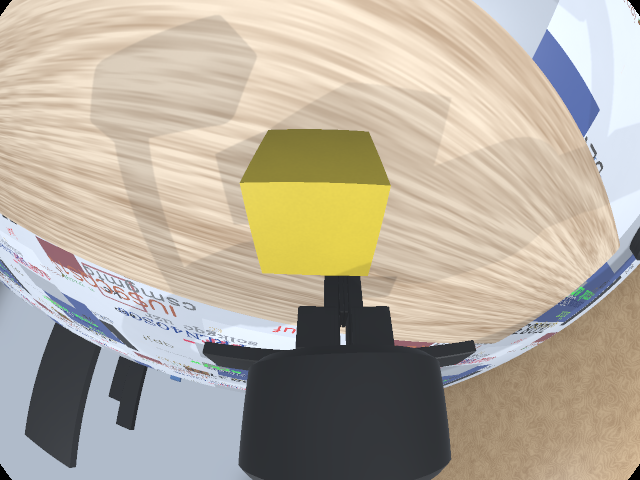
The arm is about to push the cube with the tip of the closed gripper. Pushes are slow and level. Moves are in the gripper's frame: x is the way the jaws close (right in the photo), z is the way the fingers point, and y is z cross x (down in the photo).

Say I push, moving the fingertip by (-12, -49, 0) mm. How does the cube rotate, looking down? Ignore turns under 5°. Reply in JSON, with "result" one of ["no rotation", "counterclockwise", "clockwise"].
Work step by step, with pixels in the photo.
The push goes from (340, 276) to (318, 196).
In the photo, it goes mostly up.
The center of mass is at (316, 198). Projected to the push's height, it's at (317, 180).
The push's line passes through the center of mass.
Pushing up, through the center of mass, slides it with almost no turn.
Answer: {"result": "no rotation"}
